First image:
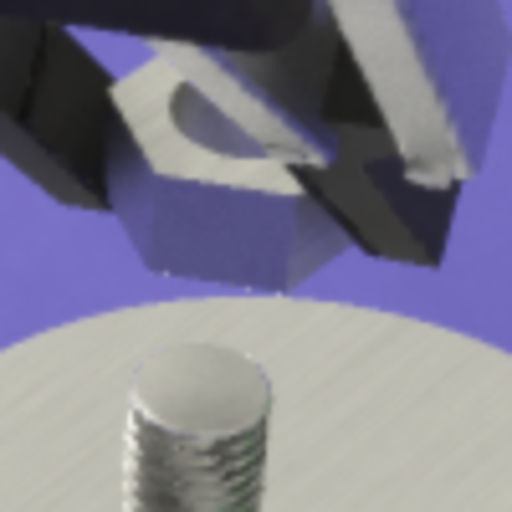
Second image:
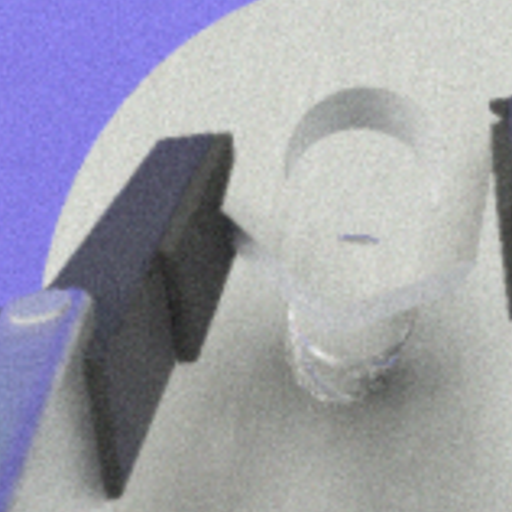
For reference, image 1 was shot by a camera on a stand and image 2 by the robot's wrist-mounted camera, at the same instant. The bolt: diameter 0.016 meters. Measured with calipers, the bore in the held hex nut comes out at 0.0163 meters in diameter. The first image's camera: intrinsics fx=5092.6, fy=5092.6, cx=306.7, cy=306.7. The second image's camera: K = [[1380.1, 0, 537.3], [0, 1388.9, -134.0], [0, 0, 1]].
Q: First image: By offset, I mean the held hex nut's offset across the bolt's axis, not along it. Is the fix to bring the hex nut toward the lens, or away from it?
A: Toward the lens, 6.0 mm.
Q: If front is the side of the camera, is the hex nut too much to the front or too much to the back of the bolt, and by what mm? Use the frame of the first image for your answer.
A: Too much to the back, 6.0 mm.
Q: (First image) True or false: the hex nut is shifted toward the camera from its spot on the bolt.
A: False
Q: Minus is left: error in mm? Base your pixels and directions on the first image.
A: 2.0 mm
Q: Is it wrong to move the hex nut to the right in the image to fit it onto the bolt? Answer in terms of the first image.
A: Yes
